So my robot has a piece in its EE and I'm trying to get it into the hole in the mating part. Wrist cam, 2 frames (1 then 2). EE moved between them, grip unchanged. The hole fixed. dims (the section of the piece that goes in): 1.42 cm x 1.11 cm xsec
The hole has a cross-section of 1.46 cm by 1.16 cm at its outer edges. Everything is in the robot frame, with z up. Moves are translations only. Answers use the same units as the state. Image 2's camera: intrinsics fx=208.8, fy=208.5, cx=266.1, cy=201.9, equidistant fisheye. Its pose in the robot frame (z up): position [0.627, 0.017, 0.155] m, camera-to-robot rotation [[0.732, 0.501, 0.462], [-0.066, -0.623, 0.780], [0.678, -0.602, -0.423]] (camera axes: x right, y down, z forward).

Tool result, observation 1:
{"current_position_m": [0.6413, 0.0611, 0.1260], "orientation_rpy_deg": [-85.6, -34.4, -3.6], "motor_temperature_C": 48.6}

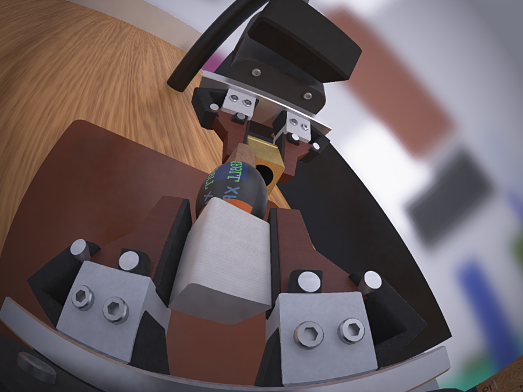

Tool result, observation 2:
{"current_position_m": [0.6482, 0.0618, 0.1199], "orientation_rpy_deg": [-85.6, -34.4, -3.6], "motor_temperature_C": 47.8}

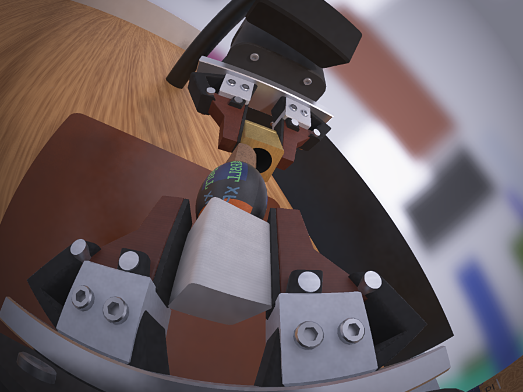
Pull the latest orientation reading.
[-85.6, -34.4, -3.6]
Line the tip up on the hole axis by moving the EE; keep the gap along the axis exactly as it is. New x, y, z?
[0.6578, 0.0626, 0.1205]
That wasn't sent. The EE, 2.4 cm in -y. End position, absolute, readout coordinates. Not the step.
[0.6482, 0.0378, 0.1199]
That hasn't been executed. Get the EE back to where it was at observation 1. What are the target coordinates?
[0.6413, 0.0611, 0.1260]
